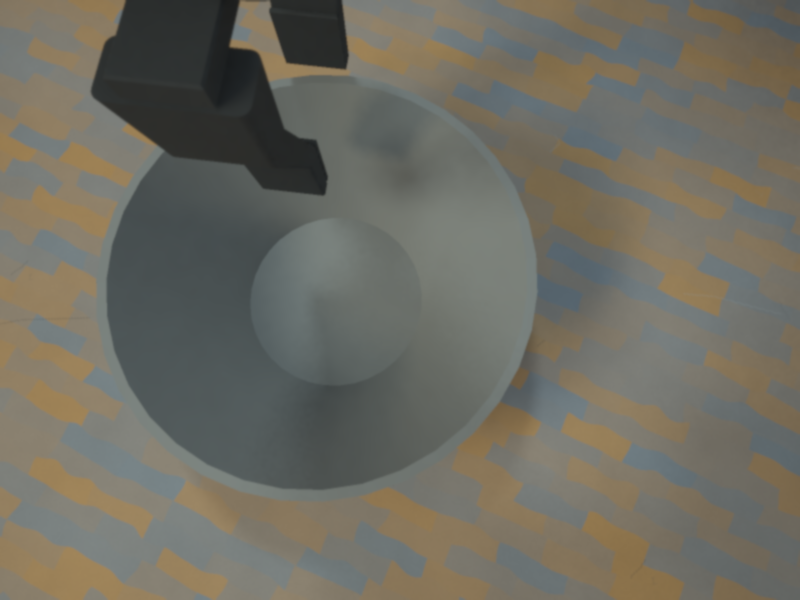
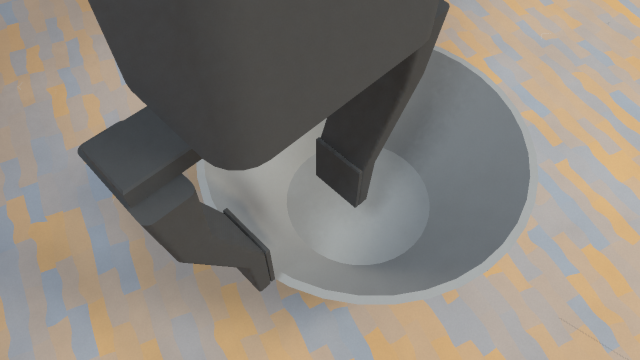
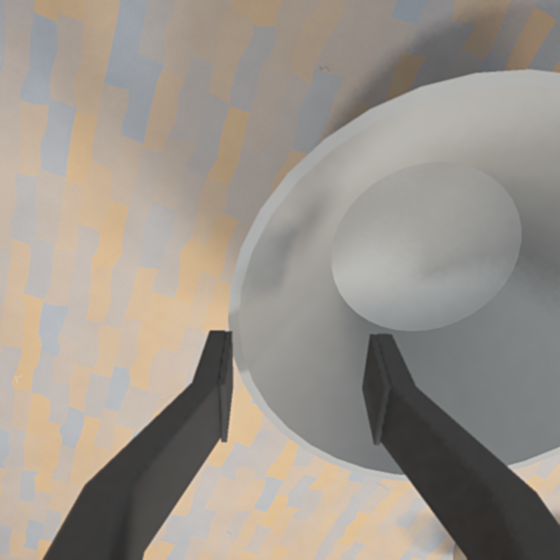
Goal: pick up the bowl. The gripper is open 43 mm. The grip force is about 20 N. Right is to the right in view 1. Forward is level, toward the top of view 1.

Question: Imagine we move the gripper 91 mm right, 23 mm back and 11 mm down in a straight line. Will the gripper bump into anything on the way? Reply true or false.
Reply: true
